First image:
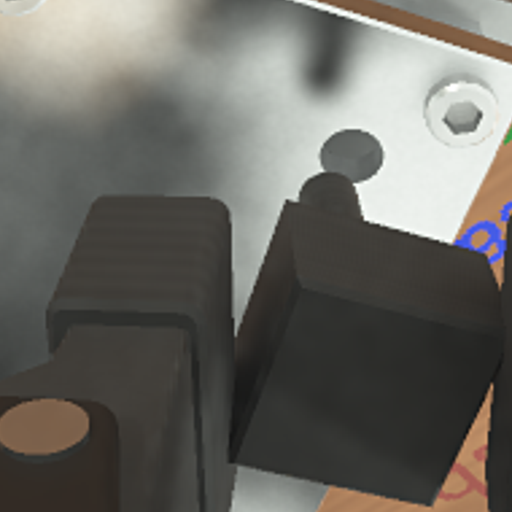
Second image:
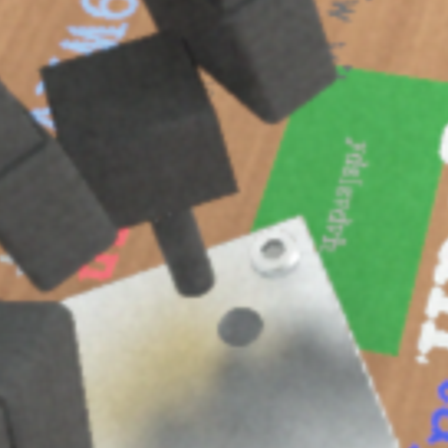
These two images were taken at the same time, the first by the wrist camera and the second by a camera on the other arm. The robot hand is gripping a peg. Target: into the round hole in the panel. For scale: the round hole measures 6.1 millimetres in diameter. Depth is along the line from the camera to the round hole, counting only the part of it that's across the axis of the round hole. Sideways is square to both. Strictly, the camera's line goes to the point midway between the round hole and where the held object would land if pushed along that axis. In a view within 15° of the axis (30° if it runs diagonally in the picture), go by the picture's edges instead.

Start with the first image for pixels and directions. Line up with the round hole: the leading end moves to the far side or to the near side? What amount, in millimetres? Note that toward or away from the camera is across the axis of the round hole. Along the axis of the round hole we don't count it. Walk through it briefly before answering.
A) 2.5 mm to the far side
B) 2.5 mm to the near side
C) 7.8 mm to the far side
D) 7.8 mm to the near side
The first image: leading end at (328, 198), round hole at (351, 156)
The second image: leading end at (195, 281), round hole at (240, 326)
Let g be the gap along the axis, d the offset away from the first image's camera, and s the offset to the right in the first image
s ≈ -2.3 mm
In the first image it looks 3.5 mm out along the axis: 0.52 g + 0.85 d + 0.01 s = 3.5
In the second image it looks 7.1 mm out along the axis: 0.53 g - 0.8 d + 0.29 s = 7.1
Solving: g = 10.9 mm, d = -2.5 mm
Answer: A

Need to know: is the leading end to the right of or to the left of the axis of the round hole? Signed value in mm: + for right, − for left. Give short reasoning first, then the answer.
Leading end at (328, 198), round hole at (351, 156)
Gap along the axis ≈ 11.0 mm
Pushed straight in, it lands at (326, 134)
Its miss has a component of 24.5 px left
Scale that way ≈ 10.65 px/mm
Offset = 24.5 / 10.65 = 2.3 mm
Answer: -2.3

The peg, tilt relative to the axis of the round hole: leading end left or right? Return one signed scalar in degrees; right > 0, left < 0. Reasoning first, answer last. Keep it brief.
Leading end at (328, 198)
30 mm back along its center line: (368, 397)
If it were straight, that would be at (333, 438)
The difference has a component of 36.1 px right
At about 14.75 px/mm, that's 36.1 / 14.75 = 2.4 mm
Its back end leans asin(2.4 / 30) = 5° that way, so its leading end points left
Answer: -5

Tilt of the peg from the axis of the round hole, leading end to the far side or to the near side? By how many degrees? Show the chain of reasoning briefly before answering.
If it were straight, the peg would be seen about 33° from end-on
It's seen about 27° from end-on
Its back end leans 33 - 27 = 6° to the near side, so its leading end points to the far side
Answer: far side, 6°
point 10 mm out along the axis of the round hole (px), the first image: (355, 215)
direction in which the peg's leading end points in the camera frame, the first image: [-0.07, -0.47, 0.88]
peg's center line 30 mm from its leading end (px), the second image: (125, 92)
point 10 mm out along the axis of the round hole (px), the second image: (224, 287)
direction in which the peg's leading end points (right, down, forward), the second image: [0.10, 0.60, 0.80]
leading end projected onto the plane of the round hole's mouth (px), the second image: (214, 325)

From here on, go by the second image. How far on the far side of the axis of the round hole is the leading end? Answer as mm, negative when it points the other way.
1.6

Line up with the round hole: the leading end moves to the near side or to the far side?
near side
